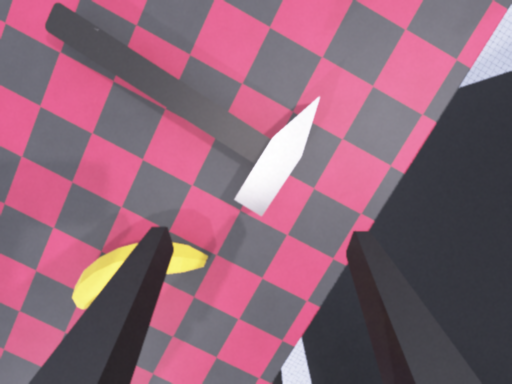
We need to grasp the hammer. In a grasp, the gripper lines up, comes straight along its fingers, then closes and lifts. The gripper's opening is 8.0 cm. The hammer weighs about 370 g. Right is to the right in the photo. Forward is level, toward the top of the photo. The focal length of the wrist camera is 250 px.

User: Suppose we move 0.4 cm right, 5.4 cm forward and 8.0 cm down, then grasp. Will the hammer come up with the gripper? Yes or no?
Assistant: No
